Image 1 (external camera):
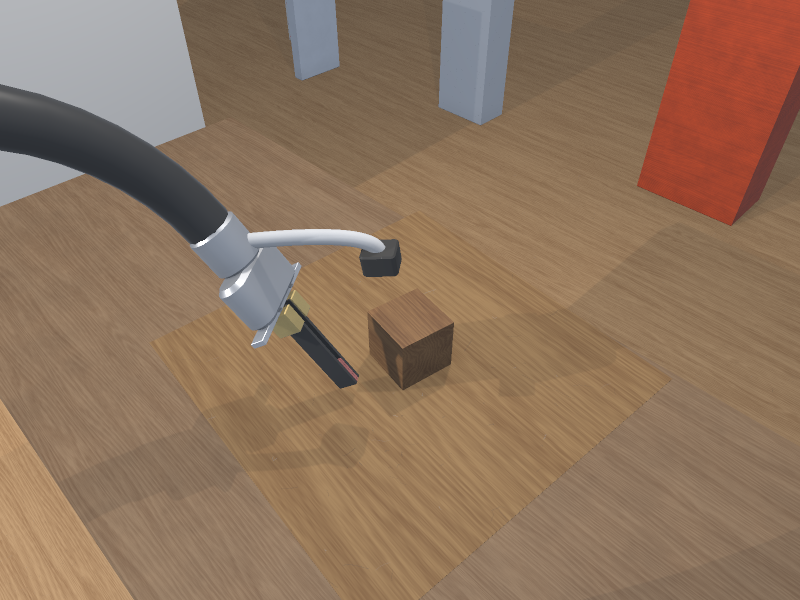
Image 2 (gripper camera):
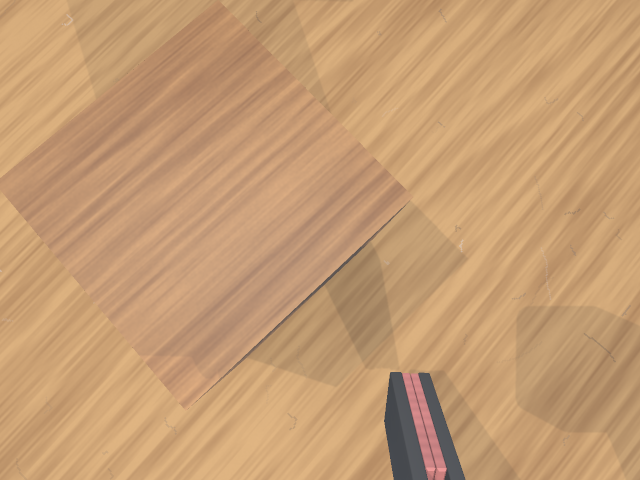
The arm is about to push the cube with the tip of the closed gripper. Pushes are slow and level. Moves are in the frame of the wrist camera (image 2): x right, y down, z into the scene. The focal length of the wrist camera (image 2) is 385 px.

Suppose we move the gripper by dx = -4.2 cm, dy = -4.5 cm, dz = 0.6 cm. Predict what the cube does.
It slides along with almost no turn.
